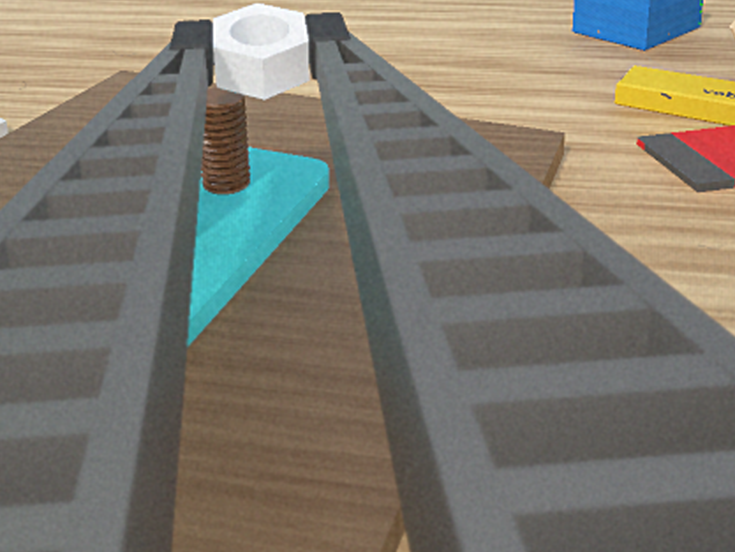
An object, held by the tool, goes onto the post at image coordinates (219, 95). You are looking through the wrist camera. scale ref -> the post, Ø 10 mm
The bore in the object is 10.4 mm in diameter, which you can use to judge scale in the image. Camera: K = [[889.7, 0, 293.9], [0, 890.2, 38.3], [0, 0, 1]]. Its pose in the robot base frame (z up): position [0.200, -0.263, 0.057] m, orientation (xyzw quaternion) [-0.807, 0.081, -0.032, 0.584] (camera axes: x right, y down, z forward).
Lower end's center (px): (261, 70)
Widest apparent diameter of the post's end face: 50 px
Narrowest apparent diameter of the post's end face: 18 px
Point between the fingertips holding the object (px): (259, 35)
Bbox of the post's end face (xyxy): [195, 86, 244, 105]
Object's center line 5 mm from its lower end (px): (260, 46)
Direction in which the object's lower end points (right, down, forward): [0.02, 0.85, 0.53]
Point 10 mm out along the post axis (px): (216, 46)
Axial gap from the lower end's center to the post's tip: 9 mm
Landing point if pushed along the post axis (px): (264, 117)
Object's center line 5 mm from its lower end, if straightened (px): (260, 43)
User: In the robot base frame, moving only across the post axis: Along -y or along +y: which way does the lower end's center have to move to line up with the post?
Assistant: +y
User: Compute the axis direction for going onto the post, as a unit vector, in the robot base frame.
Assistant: [0.00, 0.00, -1.00]
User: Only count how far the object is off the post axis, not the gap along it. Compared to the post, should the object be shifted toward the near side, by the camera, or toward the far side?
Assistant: Toward the far side, 12 mm.
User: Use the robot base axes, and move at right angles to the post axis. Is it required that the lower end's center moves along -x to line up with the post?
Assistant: Yes
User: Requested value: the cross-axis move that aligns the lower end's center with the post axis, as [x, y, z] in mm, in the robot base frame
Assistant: [-6.9, 12.8, 0.0]
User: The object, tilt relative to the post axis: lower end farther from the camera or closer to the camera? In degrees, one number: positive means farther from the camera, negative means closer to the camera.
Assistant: +14
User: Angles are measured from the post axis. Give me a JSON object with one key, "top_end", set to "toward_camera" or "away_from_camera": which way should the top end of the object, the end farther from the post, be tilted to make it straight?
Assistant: {"top_end": "away_from_camera"}
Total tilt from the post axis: 14 degrees
